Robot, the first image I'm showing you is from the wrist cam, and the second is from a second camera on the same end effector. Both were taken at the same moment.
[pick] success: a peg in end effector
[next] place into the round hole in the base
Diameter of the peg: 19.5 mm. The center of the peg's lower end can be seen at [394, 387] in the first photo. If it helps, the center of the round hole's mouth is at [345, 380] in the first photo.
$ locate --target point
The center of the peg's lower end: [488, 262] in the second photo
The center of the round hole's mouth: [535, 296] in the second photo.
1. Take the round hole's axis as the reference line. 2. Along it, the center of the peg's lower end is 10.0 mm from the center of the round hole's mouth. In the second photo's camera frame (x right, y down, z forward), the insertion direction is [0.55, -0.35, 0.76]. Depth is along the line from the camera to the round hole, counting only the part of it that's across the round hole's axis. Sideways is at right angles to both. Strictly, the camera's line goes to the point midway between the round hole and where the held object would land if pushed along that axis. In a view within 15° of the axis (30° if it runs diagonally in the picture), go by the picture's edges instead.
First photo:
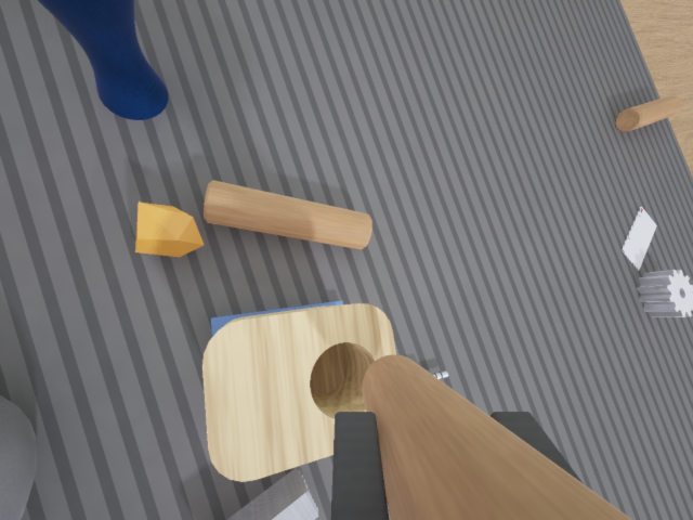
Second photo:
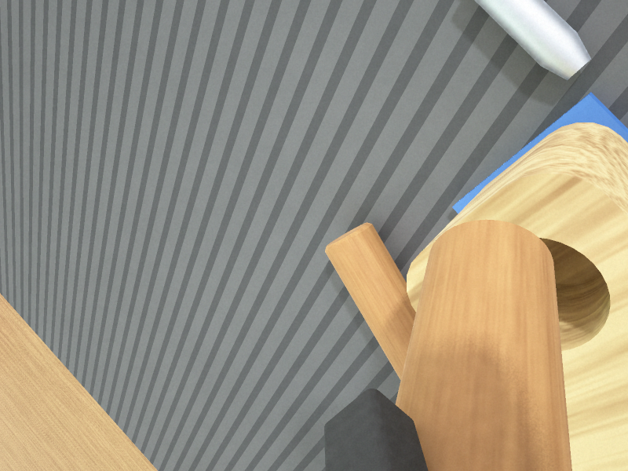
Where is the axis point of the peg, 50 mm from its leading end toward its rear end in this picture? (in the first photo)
[458, 485]
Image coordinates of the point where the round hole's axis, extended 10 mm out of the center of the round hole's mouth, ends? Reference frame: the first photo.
[357, 387]
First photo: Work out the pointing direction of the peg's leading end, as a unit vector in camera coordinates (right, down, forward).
[0.00, 0.16, 0.99]
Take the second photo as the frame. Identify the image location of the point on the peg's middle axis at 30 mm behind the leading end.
[476, 422]
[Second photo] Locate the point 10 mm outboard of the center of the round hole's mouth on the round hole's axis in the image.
[524, 323]
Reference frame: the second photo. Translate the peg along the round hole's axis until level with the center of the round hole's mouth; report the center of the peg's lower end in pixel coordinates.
[502, 241]
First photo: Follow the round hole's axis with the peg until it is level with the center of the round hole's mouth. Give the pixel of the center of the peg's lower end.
[379, 380]
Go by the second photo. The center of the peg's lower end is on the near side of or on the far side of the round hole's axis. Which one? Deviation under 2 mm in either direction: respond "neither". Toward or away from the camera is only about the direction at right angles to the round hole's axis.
near side
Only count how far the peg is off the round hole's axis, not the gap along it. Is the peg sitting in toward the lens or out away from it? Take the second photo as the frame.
in
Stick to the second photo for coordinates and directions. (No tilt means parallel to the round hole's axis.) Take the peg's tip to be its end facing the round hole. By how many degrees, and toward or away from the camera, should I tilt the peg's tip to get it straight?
11 degrees, away from the camera.
